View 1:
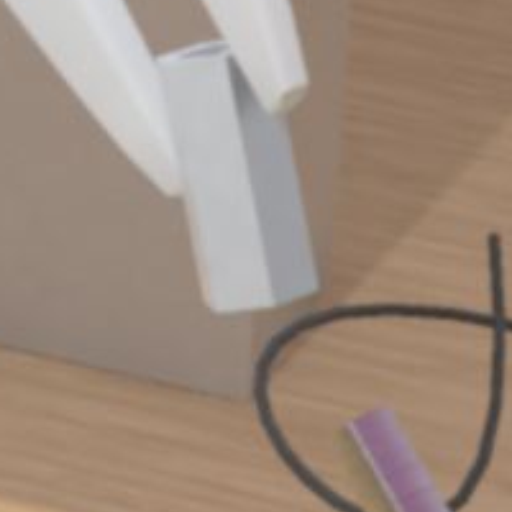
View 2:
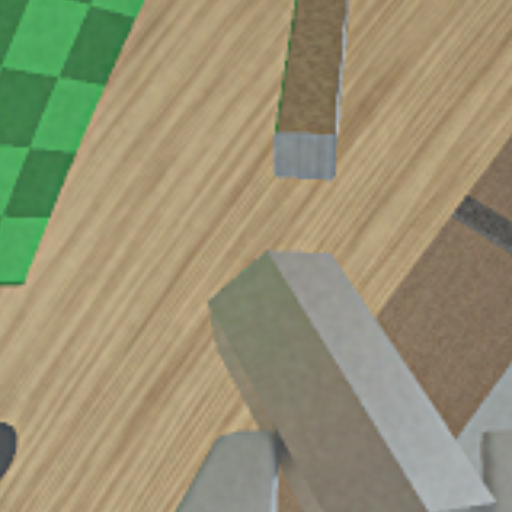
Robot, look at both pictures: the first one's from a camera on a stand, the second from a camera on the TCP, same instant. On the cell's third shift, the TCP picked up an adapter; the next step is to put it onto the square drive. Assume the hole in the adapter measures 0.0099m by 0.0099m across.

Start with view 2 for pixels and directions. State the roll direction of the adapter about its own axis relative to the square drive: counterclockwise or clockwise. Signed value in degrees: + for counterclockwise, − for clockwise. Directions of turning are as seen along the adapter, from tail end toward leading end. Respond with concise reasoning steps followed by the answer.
Across its leading end, its midline runs from [211, 325] to [331, 277]
Matched to the square drive, that would run from [210, 322] to [331, 280]
So it's rolled about 4° counterclockwise
Answer: 4
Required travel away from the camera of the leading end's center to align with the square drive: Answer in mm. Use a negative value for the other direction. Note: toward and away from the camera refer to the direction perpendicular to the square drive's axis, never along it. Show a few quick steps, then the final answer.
View 2: leading end at [272, 300], square drive at [305, 156]
View 1: leading end at [261, 297], square drive at [356, 423]
Let g be the gap along the axis, d the offset away from view 2's camera, and s the offset to the right in view 2
s ≈ -2.3 mm
In view 2 it looks 20.3 mm out along the axis: 0.67 g + 0.74 d + 0.01 s = 20.3
In view 1 it looks 27.1 mm out along the axis: 0.99 g + 0.07 d + 0.11 s = 27.1
Solving: g = 27.4 mm, d = 2.6 mm
Answer: -2.6
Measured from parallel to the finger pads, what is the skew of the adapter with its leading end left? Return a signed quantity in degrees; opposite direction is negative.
27
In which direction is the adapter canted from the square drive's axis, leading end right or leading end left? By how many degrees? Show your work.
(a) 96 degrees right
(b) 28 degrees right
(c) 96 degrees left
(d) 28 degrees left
Leading end at [272, 300]
30 mm back along its center line: [371, 466]
If it were straight, that would be at [251, 489]
The difference has a component of 116.9 px right
At about 8.15 px/mm, that's 116.9 / 8.15 = 14.3 mm
Its tail end leans asin(14.3 / 30) = 28° that way, so its leading end points left
Answer: d
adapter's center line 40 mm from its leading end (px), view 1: [216, 71]
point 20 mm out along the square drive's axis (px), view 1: [299, 323]
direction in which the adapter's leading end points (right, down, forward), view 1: [0.19, 0.95, 0.25]
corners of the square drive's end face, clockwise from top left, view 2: [274, 131], [337, 135], [334, 180], [274, 177]
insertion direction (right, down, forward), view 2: [0.03, -0.87, 0.49]
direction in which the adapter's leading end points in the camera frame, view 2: [-0.46, -0.77, 0.44]
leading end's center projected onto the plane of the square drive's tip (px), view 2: [288, 167]
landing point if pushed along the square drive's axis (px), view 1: [339, 433]
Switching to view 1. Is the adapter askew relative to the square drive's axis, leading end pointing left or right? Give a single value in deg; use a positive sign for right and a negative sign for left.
-18
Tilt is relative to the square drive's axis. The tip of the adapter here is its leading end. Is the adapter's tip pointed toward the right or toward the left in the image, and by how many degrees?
Toward the left, 18°
